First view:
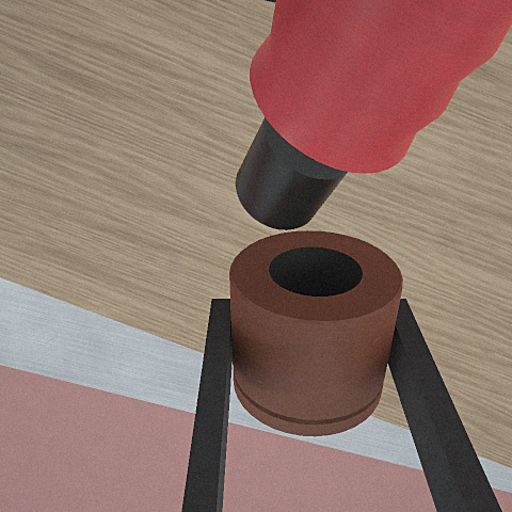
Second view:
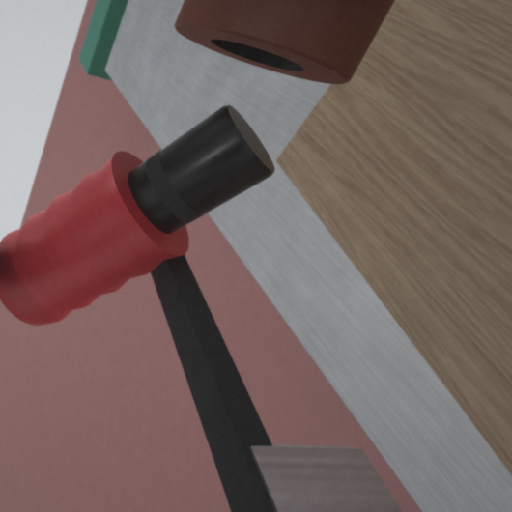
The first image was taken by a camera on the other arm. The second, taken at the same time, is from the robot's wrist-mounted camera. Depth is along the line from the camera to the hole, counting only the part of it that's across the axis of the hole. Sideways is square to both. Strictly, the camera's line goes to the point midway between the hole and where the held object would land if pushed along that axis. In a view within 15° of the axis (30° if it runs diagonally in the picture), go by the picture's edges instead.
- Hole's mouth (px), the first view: (315, 270)
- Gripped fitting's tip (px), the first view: (275, 194)
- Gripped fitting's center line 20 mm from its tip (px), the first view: (331, 104)
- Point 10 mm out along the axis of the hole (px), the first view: (319, 218)
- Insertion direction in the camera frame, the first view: [0.00, 0.81, 0.59]
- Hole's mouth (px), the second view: (256, 55)
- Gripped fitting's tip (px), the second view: (251, 137)
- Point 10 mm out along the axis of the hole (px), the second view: (229, 111)
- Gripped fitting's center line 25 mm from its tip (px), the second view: (134, 212)
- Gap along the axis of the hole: 13 mm
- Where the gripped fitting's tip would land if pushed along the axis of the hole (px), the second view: (290, 61)
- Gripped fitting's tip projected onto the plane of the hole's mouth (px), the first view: (273, 262)

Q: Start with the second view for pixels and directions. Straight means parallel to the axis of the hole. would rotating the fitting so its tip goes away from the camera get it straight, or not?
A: yes

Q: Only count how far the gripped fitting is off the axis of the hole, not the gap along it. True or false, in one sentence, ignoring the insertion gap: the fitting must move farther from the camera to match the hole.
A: True, it must move farther from the camera.

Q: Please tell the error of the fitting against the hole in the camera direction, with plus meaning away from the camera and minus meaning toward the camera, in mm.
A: -6 mm

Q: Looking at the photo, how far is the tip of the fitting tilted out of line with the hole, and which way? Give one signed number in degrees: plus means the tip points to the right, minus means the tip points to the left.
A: 32°

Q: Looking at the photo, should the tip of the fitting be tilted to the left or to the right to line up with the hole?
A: To the left.

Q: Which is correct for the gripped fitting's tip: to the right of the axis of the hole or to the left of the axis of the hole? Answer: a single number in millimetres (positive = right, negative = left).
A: 5

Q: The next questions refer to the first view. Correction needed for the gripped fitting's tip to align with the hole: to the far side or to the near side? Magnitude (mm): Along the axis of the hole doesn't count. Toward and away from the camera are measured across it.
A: 2 mm to the near side

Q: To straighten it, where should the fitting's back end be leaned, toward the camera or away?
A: It should be leaned away from the camera.

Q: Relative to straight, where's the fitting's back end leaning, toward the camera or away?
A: It's leaning toward the camera.
